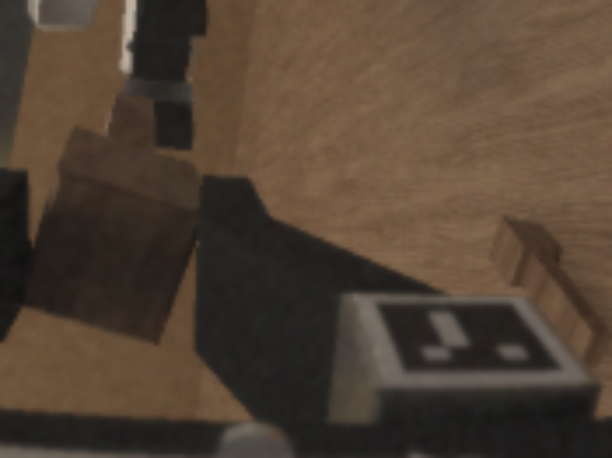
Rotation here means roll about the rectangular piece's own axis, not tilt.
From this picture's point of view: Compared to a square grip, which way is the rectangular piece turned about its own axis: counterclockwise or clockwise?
clockwise

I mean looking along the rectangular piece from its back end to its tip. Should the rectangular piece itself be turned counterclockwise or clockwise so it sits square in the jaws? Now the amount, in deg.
17.4° counterclockwise
